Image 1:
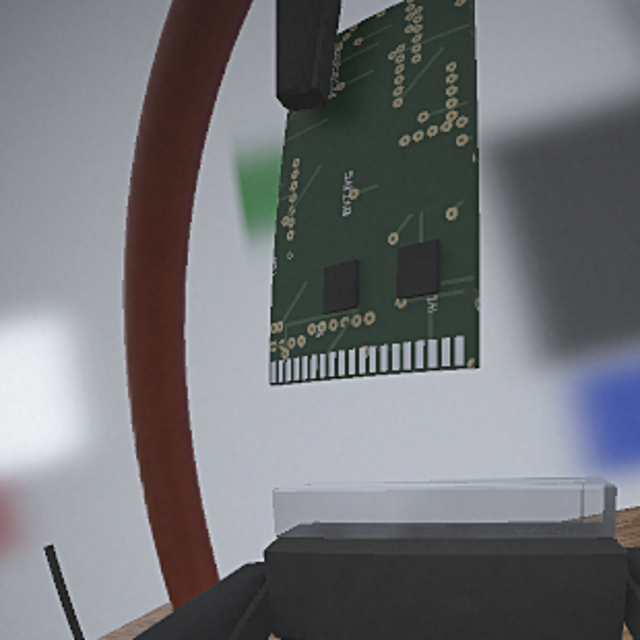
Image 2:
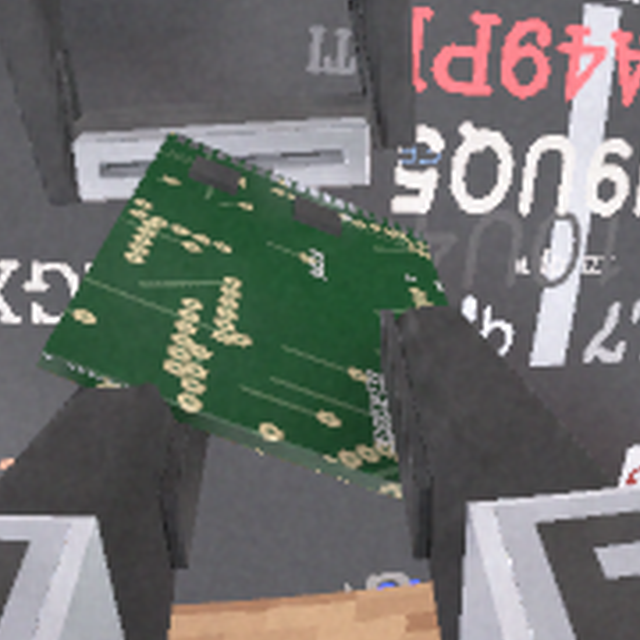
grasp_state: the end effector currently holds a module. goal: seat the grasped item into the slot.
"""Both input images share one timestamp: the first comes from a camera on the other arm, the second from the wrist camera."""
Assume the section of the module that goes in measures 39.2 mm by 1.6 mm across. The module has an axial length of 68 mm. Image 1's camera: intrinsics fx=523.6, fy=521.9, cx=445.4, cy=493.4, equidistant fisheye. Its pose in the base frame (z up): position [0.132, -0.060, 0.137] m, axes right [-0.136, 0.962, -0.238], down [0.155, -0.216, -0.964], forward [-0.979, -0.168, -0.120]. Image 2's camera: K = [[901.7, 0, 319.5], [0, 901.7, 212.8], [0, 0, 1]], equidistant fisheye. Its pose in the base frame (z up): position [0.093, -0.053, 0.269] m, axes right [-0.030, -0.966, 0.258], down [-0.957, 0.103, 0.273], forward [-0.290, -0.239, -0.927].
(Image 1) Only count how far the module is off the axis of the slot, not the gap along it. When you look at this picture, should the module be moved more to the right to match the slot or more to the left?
right
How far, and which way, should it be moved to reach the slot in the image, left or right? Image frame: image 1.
11 mm right
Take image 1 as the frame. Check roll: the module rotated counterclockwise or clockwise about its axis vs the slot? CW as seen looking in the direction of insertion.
clockwise
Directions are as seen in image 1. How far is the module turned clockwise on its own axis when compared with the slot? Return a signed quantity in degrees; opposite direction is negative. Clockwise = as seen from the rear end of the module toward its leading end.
26
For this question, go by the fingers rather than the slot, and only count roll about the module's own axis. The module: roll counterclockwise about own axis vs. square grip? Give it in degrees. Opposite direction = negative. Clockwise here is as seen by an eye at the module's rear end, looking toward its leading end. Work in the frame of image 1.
-26
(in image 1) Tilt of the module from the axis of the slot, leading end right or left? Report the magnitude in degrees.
left, 2°
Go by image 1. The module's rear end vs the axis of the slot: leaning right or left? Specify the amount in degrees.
right, 2°
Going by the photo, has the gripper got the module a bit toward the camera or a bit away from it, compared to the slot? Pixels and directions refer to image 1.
A bit away from the camera, 3 mm.
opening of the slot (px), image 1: (441, 482)
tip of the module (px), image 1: (357, 377)
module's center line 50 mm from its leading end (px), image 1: (369, 87)
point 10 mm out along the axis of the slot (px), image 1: (439, 410)
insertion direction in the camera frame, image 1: [0.03, 0.99, 0.14]
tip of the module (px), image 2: (296, 187)
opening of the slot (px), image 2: (220, 164)
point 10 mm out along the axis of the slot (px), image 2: (216, 180)
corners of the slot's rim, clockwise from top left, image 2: (98, 165), (344, 150), (344, 163), (99, 177)
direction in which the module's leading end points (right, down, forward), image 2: [-0.02, -0.32, 0.95]
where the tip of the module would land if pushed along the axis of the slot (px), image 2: (293, 161)
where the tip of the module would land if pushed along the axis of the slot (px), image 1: (361, 482)
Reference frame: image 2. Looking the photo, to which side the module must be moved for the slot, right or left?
Left
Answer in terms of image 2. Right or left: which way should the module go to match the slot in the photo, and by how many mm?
Left, 12 mm
